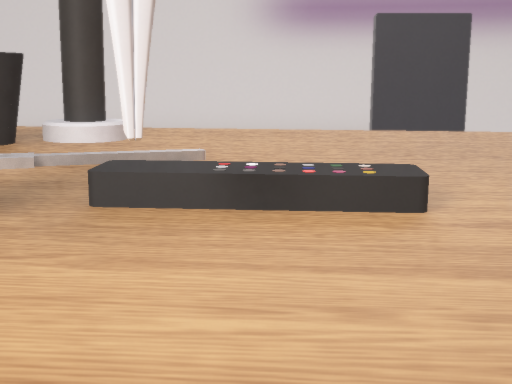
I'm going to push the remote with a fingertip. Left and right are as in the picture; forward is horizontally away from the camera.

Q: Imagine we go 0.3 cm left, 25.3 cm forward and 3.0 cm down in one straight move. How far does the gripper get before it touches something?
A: All the way
